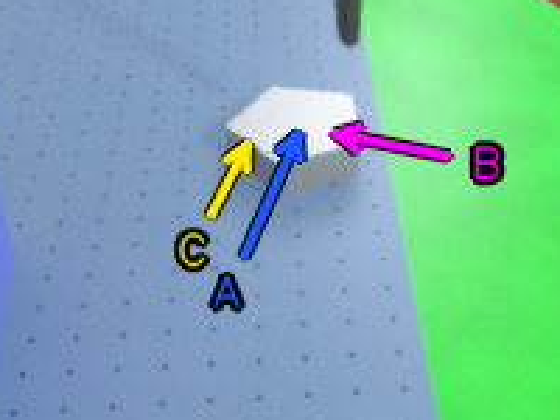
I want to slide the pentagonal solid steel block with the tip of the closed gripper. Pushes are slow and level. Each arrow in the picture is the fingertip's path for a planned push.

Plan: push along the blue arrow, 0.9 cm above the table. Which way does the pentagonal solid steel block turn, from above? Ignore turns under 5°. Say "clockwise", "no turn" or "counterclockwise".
no turn

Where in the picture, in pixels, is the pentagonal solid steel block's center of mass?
(298, 137)

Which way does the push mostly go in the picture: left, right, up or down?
up

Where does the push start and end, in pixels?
From (244, 255) to (298, 134)
